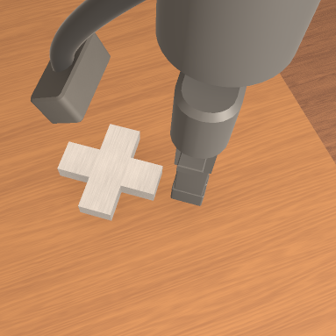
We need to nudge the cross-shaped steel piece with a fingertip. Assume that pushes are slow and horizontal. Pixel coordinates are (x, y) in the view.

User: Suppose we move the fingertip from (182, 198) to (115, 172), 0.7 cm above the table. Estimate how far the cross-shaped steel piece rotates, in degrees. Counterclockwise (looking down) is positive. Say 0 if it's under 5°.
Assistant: 0
